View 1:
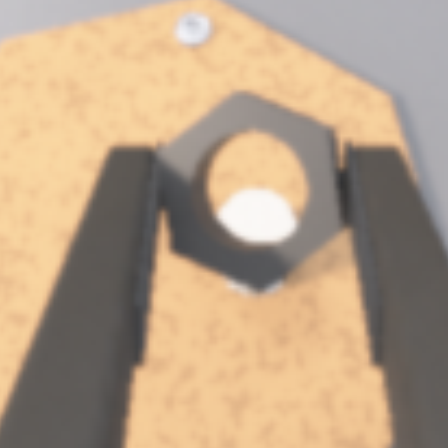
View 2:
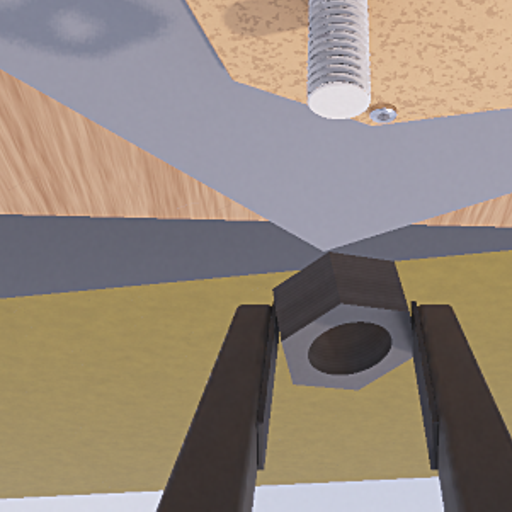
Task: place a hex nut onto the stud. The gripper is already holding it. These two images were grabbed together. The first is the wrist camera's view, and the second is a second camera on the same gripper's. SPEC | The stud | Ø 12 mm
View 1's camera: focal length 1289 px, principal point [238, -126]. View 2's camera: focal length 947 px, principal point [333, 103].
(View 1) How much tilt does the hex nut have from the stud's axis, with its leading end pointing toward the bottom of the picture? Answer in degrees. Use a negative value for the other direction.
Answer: -17

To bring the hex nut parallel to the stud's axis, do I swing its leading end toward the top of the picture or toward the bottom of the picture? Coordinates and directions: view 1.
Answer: down

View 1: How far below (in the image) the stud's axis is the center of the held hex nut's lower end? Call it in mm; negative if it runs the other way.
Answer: 3.4

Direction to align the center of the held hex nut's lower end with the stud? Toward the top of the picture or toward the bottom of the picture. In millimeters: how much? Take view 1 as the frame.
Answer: 3.4 mm up

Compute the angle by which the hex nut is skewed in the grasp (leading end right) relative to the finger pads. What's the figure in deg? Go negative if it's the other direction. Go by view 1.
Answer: 10

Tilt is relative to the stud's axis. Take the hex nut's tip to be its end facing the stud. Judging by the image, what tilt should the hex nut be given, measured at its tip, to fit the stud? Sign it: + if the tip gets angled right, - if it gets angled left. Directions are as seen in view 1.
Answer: -10°

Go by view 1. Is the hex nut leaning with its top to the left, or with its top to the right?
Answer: Top to the left
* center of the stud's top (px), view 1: [256, 227]
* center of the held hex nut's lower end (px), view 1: [262, 185]
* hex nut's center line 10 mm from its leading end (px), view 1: [248, 190]
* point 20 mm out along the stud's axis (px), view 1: [258, 194]
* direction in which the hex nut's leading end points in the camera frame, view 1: [0.18, 0.18, 0.97]
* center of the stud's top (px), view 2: [338, 103]
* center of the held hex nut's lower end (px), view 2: [337, 295]
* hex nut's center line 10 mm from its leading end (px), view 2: [349, 348]
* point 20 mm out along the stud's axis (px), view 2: [338, 200]
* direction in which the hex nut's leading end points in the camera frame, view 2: [-0.18, -0.63, 0.76]
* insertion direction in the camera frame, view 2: [0.00, -0.83, 0.55]
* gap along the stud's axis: 38.6 mm
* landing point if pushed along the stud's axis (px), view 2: [337, 92]
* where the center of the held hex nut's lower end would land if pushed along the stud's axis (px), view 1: [258, 251]

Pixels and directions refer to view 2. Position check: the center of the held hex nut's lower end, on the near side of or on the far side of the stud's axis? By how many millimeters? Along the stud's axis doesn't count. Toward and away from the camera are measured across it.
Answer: 3.4 mm to the near side

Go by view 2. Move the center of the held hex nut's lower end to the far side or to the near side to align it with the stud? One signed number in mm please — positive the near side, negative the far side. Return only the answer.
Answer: -3.4
